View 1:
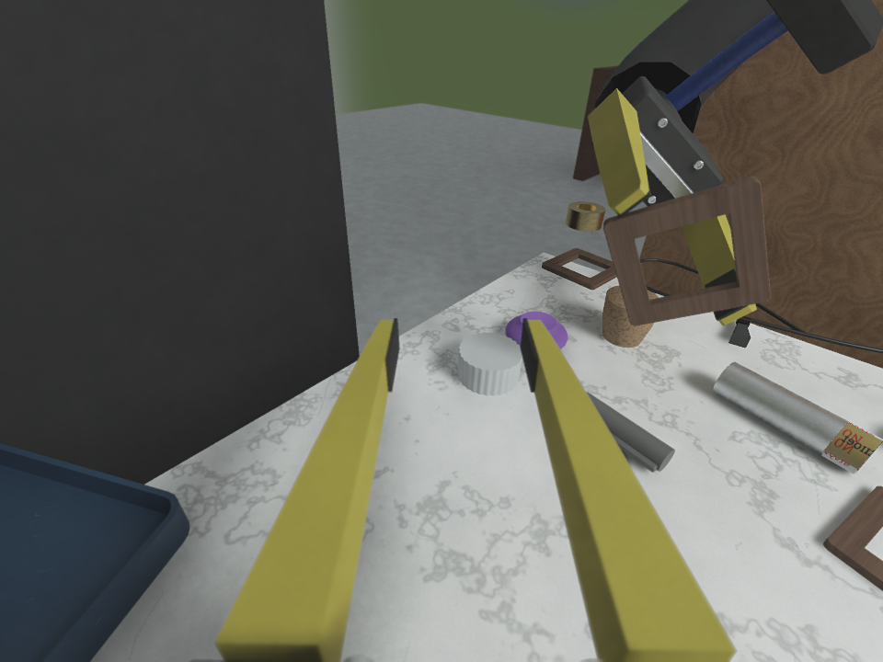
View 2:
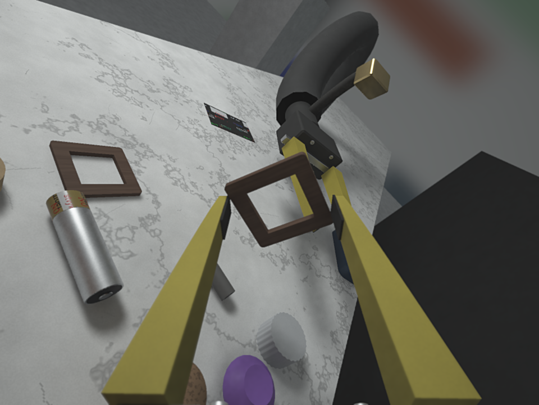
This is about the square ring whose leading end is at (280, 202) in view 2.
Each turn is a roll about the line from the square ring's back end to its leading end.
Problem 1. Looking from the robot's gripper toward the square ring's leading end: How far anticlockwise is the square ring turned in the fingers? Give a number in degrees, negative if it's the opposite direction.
25
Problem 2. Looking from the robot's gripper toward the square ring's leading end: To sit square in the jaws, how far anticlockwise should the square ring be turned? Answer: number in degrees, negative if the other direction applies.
-25
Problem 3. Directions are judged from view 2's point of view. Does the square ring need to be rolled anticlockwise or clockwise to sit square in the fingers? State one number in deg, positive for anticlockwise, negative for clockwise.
-25
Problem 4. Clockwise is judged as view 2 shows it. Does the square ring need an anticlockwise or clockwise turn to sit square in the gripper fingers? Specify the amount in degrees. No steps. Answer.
Clockwise, 25 degrees
